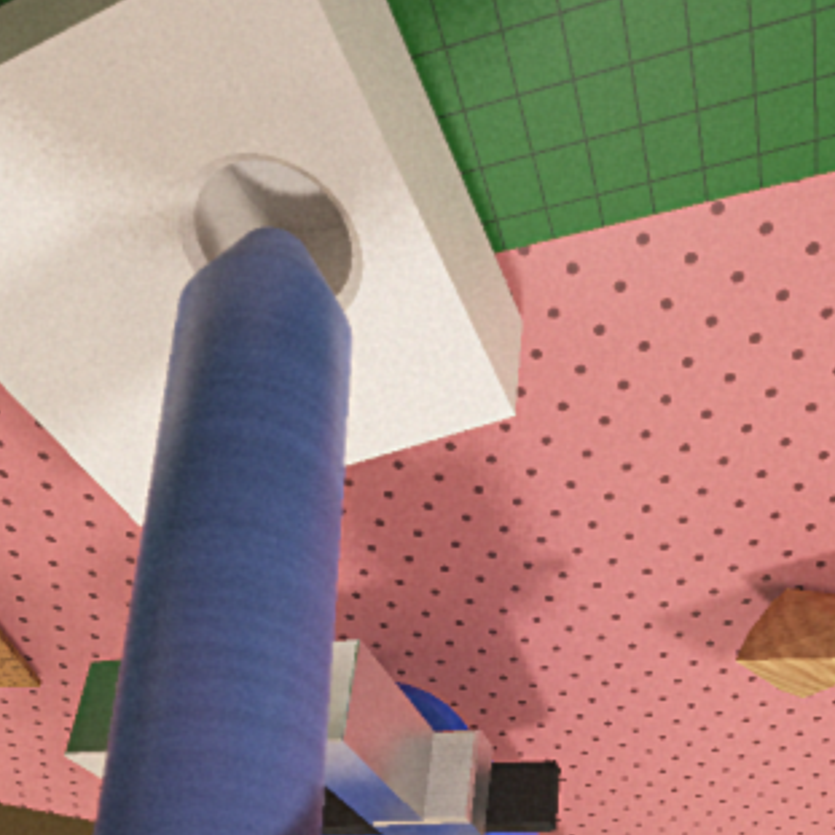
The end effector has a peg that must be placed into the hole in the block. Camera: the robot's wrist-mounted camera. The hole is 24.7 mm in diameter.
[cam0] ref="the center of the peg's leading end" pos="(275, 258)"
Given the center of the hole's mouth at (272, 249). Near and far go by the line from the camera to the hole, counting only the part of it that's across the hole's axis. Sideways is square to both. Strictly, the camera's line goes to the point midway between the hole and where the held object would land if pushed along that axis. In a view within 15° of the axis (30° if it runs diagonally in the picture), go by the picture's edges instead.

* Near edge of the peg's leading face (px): (284, 230)
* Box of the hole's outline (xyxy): [191, 167, 350, 320]
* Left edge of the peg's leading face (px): (239, 245)
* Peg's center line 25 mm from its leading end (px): (260, 390)
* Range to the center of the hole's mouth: 18.0 cm
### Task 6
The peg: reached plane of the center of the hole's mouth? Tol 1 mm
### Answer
No
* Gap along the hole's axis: 12 mm
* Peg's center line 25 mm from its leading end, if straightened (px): (242, 369)
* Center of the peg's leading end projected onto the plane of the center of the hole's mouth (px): (289, 211)
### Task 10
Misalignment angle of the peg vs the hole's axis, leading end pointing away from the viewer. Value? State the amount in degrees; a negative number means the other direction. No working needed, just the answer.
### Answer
-5
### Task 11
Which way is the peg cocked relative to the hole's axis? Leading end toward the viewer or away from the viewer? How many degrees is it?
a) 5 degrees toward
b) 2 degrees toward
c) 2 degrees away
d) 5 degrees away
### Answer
a
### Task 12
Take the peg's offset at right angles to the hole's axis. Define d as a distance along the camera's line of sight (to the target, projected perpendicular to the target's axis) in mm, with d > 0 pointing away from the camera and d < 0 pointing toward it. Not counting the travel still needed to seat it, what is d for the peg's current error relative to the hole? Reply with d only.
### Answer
-7
